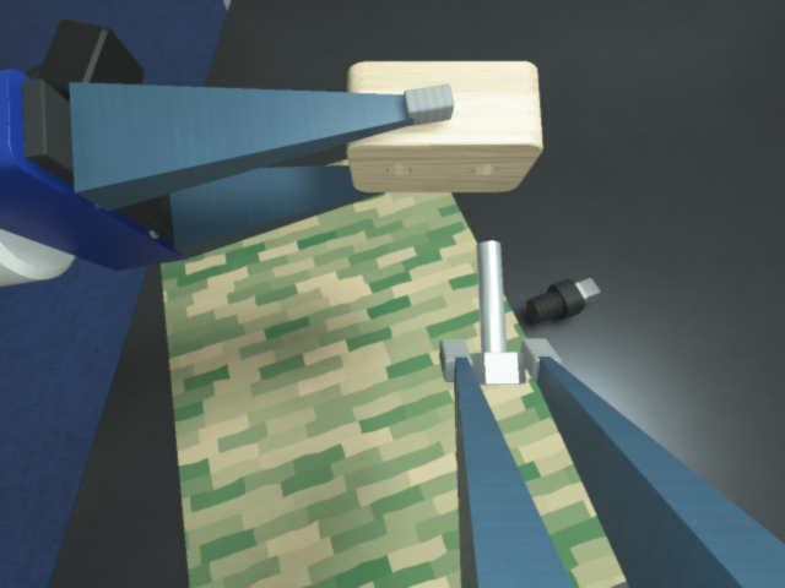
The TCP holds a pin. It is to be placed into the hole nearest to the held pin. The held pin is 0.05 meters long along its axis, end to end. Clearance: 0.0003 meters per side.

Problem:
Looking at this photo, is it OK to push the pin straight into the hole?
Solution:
Yes. It's lined up and straight, so slide it straight in.
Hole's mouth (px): (484, 169)
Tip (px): (488, 244)
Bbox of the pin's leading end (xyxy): [476, 241, 500, 248]
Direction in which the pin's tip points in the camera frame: [-0.01, -0.98, 0.18]
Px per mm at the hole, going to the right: 2.7
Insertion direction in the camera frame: [-0.01, -0.99, 0.17]
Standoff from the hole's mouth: 29.2 mm
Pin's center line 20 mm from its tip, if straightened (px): (490, 299)
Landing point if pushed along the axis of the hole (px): (484, 170)
